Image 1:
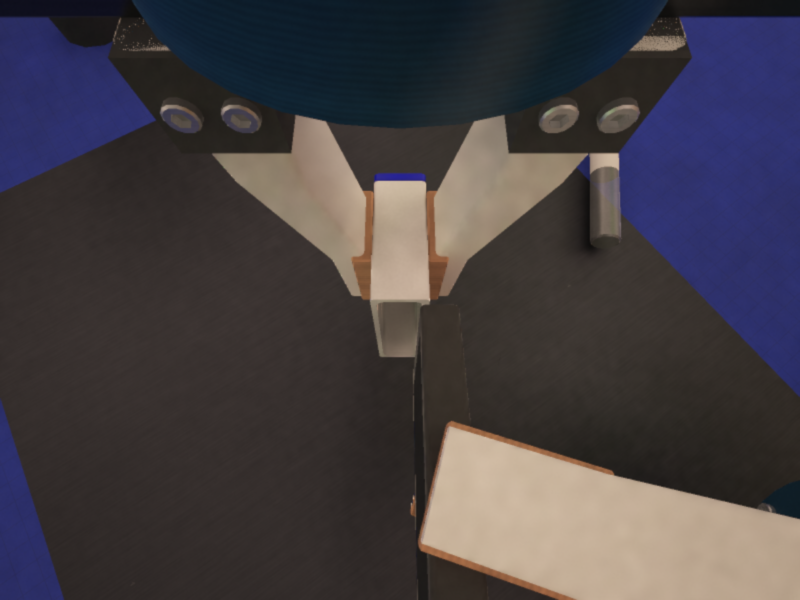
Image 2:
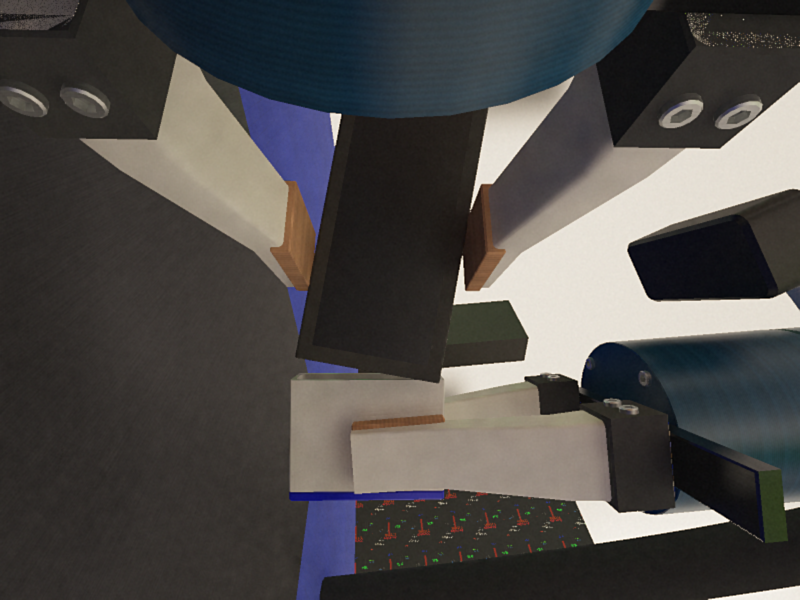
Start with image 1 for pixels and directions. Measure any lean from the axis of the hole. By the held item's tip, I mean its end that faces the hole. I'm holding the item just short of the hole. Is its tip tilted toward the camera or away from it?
Away from the camera.

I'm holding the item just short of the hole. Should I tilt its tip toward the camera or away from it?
Toward the camera.

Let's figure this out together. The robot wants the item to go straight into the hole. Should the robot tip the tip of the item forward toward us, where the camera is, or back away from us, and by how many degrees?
Forward toward us, 10.2 degrees.

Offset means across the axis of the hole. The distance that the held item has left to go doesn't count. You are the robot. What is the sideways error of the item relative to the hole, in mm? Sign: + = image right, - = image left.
+10 mm
